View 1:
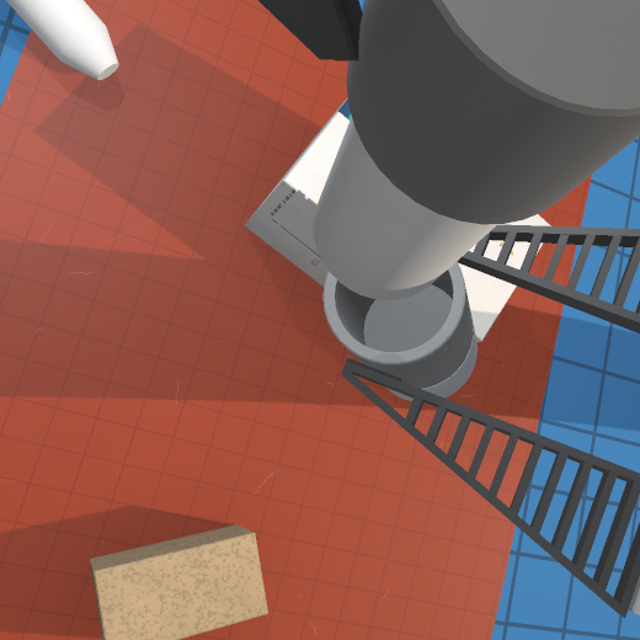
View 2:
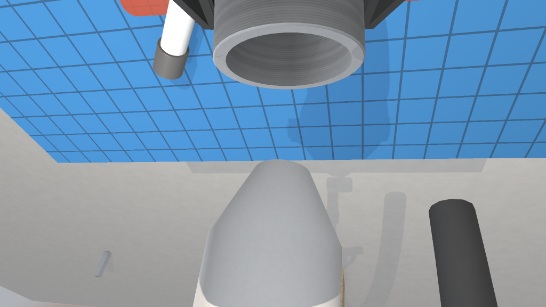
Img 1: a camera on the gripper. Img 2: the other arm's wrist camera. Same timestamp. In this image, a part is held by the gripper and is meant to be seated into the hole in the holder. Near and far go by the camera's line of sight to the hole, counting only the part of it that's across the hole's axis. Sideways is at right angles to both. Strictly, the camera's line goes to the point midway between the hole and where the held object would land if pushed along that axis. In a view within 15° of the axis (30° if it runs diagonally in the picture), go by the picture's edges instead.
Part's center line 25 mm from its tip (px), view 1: (392, 219)
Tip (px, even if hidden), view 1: (369, 253)
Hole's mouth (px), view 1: (393, 293)
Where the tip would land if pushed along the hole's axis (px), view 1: (386, 285)
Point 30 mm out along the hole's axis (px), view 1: (374, 258)
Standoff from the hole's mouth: 26.0 mm
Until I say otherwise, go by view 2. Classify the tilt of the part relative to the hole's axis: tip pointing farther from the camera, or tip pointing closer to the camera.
Farther
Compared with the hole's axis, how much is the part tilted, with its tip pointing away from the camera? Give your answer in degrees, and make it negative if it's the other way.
19
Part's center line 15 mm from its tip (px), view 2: (275, 235)
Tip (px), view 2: (282, 172)
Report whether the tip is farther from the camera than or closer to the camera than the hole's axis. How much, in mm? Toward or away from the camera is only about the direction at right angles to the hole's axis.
2.6 mm farther
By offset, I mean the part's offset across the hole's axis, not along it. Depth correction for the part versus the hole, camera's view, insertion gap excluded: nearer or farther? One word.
nearer
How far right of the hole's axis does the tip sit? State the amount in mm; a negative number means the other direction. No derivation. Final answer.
-1.4
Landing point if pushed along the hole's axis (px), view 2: (282, 68)
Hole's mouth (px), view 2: (288, 63)
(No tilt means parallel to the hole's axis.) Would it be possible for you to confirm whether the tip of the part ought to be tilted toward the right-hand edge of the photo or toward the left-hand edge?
It ought to be tilted toward the left-hand edge.
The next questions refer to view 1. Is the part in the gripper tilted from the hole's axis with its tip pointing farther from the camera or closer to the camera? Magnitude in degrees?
11° farther
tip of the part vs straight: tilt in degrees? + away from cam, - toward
+11°
